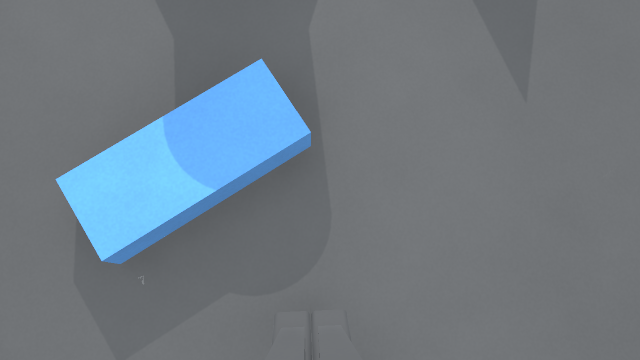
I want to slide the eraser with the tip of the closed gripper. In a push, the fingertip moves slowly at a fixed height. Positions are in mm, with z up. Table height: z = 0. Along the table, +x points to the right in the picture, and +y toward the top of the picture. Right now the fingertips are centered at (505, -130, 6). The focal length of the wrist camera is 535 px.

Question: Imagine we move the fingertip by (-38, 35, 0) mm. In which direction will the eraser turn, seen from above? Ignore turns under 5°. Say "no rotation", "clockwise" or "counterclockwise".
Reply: clockwise
